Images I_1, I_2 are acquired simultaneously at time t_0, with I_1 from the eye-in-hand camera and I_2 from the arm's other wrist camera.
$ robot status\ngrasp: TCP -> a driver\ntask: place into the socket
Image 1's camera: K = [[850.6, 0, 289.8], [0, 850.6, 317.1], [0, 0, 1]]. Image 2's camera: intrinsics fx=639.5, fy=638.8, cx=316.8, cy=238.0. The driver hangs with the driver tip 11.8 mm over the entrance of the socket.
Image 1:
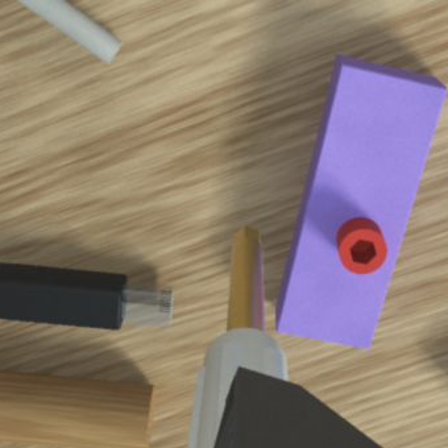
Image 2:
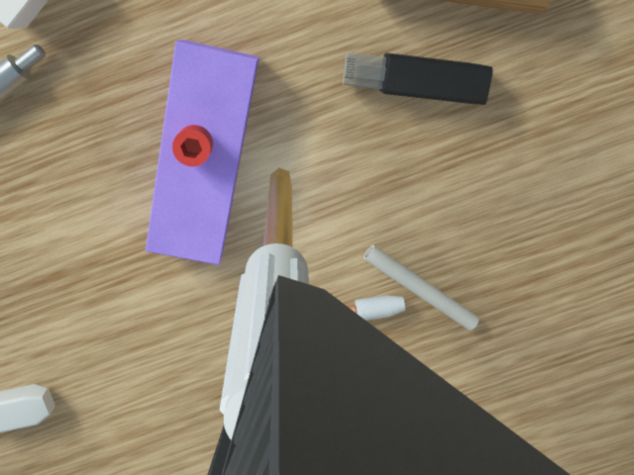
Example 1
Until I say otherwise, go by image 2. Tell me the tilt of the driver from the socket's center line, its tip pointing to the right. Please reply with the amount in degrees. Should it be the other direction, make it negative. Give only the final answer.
1
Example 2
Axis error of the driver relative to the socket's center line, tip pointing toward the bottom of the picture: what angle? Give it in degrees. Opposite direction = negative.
-3
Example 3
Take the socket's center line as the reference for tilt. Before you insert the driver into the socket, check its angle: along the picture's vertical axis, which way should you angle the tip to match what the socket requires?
Down
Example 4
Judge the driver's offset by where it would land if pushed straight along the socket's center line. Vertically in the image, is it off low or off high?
Low
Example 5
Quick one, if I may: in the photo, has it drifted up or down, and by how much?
Down, 8.4 mm
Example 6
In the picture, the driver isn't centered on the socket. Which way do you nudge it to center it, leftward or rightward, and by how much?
Leftward, 32.0 mm
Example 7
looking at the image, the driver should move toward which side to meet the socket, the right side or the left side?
the left side
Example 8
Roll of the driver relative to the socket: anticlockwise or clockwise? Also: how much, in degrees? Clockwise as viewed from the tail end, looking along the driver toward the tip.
clockwise, 7°
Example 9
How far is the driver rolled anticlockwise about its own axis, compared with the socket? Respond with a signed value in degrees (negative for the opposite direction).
-7
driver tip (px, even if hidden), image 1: [247, 239]
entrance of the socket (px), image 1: [363, 252]
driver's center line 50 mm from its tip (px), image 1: [246, 310]
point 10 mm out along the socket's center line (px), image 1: [367, 265]
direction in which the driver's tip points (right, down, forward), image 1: [-0.04, -0.38, 0.92]
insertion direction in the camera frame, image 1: [-0.03, -0.43, 0.90]
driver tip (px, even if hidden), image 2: [280, 177]
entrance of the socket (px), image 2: [191, 148]
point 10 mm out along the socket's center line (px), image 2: [187, 153]
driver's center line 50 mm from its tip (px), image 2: [278, 231]
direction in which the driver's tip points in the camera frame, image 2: [-0.04, -0.38, 0.92]
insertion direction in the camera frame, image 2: [-0.05, -0.33, 0.94]
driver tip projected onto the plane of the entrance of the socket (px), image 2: [281, 170]
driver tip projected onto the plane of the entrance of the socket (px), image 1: [248, 224]
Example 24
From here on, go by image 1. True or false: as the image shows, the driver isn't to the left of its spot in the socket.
False
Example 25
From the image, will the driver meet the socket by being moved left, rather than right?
No
